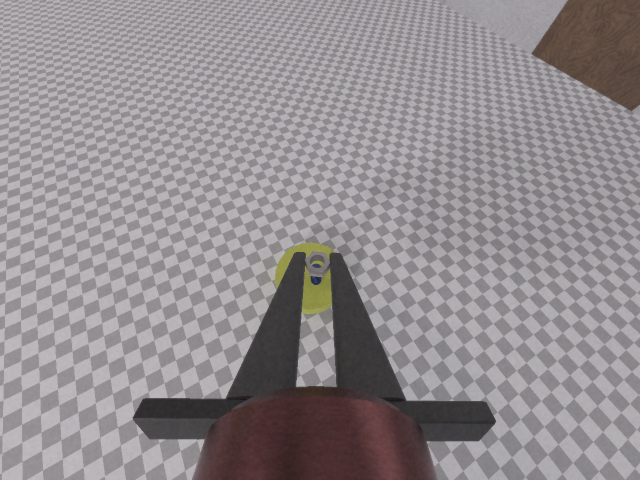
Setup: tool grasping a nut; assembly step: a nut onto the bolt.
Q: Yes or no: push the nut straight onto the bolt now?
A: No. Swing the nut's back end 7° closer to the camera, pivoting on its lower end. Move the nut 1 mm left and 3 mm farther from the camera. Then push it straight on.

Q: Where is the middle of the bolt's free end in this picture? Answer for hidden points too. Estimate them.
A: [316, 269]

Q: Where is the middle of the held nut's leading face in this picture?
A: [317, 267]

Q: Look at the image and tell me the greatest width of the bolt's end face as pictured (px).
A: 12 px

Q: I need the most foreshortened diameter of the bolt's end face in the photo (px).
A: 11 px

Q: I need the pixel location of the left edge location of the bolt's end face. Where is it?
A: [310, 268]

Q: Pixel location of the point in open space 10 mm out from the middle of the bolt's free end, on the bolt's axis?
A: [316, 262]

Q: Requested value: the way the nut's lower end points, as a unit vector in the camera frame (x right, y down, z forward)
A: [0.00, 0.57, 0.82]

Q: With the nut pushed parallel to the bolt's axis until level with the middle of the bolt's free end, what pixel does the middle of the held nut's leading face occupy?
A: [317, 273]

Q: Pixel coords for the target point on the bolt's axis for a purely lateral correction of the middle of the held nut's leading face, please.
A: [316, 262]

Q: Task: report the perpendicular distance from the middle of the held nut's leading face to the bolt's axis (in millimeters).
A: 3 mm
